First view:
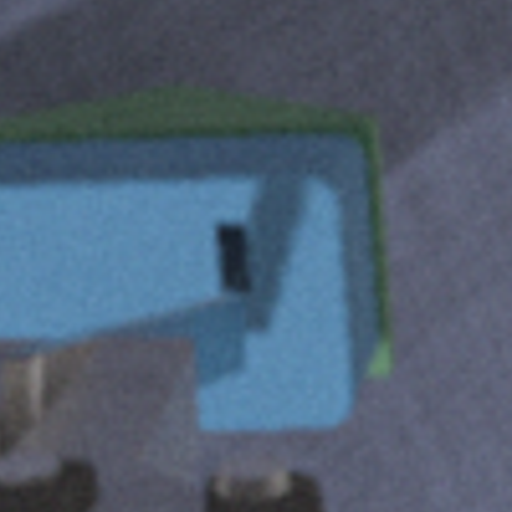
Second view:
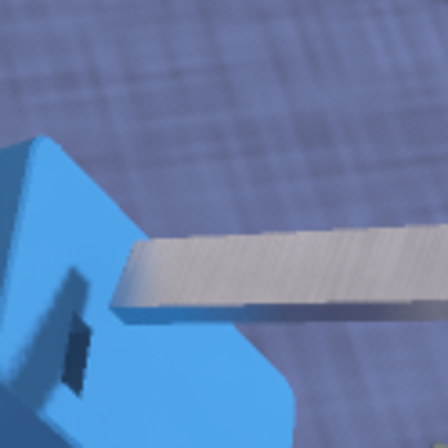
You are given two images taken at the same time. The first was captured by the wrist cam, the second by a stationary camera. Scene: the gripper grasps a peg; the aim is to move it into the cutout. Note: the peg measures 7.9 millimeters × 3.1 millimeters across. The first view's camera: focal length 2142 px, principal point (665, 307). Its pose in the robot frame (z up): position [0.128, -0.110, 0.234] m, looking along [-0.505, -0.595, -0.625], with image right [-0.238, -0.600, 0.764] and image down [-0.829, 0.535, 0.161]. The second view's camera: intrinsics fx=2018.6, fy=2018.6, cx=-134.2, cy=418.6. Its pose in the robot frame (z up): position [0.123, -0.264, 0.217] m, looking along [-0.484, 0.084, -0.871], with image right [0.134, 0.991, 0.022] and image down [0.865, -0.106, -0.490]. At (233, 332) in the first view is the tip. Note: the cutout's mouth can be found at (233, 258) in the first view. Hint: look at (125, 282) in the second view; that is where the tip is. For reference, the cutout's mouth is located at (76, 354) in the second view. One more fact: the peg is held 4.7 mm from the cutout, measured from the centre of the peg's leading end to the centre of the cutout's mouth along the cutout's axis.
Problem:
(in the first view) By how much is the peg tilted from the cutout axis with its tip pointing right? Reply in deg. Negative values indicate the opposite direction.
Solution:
1
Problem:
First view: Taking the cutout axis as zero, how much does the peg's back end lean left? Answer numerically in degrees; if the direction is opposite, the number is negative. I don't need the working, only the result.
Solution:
1
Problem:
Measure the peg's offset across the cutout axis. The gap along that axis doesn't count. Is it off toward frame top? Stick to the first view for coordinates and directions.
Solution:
No
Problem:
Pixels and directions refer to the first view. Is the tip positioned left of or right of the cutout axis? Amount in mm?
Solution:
right, 0.5 mm
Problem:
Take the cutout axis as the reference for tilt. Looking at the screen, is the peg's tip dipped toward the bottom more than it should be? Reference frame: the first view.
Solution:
Yes
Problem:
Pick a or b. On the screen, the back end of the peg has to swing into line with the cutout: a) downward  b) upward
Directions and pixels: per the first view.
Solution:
a
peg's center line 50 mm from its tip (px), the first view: (108, 374)
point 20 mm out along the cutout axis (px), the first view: (195, 309)
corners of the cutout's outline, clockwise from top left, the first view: (214, 222), (245, 221), (251, 293), (220, 294)
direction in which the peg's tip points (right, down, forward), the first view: [0.02, -0.06, 1.00]
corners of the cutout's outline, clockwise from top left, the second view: (73, 310), (92, 329), (80, 398), (60, 381)
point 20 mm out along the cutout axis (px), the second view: (256, 311)
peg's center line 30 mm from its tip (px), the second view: (396, 273)
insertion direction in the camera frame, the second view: [-0.76, 0.18, 0.62]
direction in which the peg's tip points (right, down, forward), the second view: [-0.71, -0.02, 0.71]
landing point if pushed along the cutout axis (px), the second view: (85, 293)
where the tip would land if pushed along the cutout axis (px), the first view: (241, 319)
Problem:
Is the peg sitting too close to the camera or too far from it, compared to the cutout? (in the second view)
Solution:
Too far
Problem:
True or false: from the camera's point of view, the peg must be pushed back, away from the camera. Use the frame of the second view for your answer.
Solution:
False
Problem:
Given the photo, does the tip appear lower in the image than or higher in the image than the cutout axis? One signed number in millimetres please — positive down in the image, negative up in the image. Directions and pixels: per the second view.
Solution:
-5.7
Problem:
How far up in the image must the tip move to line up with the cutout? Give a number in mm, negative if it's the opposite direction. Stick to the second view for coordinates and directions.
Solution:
-5.7
